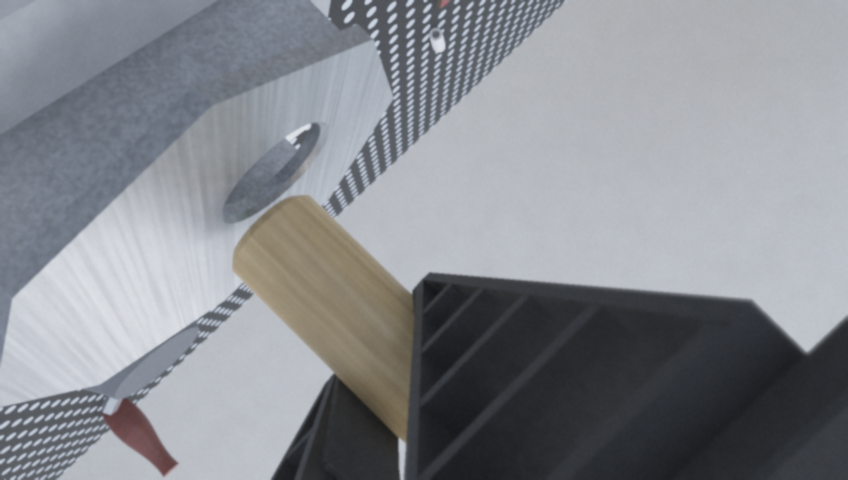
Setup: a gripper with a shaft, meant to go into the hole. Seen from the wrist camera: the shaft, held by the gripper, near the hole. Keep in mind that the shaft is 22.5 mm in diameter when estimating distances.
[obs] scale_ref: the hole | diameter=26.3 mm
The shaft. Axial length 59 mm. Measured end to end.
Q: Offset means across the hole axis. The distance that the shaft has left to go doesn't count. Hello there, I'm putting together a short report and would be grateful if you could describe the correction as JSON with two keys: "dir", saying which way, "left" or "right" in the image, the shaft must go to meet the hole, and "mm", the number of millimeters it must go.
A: {"dir": "right", "mm": 9.3}

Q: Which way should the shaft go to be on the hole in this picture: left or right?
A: right

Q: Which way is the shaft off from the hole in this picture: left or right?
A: left

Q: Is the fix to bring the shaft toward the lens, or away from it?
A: Toward the lens, 6.8 mm.

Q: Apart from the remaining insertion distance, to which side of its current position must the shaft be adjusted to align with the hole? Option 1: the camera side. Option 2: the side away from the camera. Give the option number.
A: 1

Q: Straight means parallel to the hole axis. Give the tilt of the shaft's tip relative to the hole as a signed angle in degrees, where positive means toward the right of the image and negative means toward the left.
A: -2°

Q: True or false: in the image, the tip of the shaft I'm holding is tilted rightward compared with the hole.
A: False
